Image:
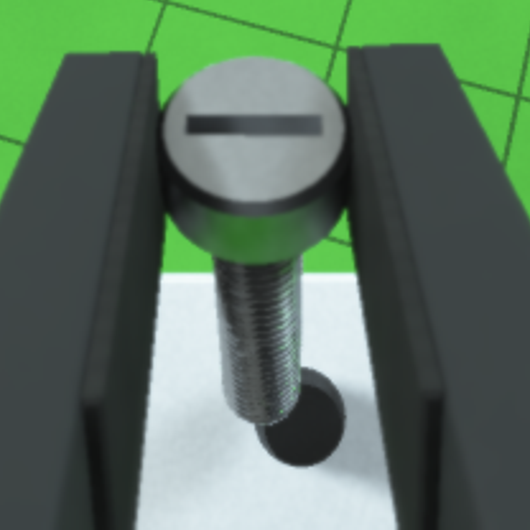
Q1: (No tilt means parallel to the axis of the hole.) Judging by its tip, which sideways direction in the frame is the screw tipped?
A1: Left

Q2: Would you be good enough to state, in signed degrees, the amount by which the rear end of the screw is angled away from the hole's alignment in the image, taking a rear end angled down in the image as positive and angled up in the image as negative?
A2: -21.6°

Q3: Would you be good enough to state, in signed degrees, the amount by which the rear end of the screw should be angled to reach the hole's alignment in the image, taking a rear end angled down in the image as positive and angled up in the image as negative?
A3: +21.6°

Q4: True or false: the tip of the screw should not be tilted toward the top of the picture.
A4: False

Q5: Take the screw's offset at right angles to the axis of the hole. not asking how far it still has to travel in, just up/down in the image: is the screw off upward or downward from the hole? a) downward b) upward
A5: b

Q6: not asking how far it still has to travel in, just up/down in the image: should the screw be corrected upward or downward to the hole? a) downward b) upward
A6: a

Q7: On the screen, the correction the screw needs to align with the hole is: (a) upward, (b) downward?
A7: (b) downward

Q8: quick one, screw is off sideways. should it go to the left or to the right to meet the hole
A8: to the right

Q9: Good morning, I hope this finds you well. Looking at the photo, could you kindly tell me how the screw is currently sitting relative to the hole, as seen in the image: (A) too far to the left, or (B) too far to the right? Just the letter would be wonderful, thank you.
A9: A
